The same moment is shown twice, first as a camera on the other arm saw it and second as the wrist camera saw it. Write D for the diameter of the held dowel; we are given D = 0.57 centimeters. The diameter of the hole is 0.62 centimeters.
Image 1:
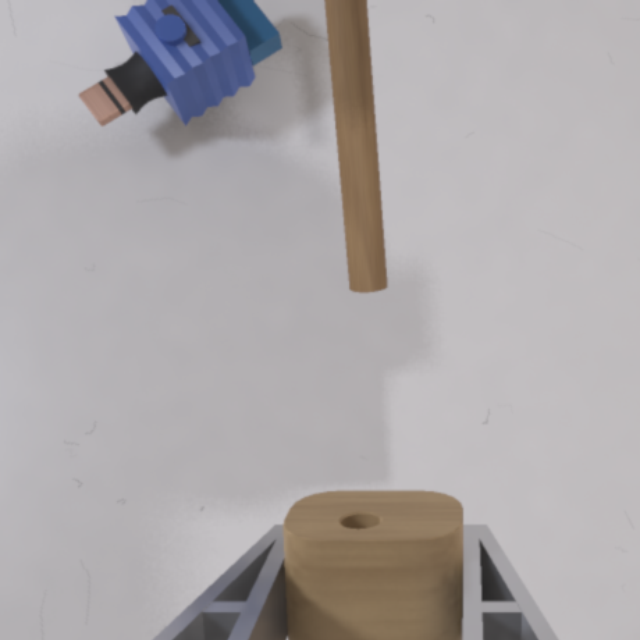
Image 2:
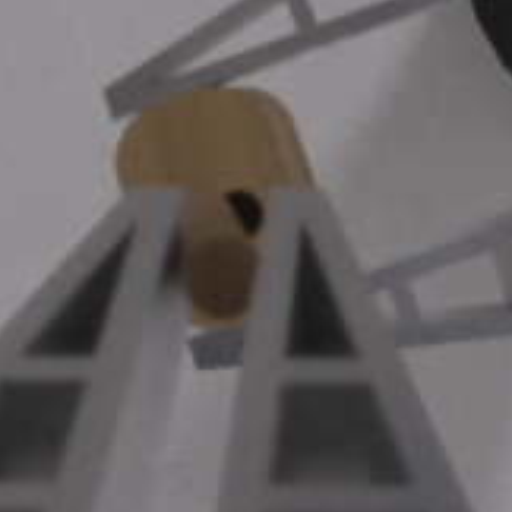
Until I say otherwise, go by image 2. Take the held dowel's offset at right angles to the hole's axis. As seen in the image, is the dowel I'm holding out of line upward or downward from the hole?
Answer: upward
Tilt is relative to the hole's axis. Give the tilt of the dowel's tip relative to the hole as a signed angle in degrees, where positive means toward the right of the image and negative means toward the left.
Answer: -7°
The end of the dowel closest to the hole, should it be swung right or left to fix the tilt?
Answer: It should be swung right.
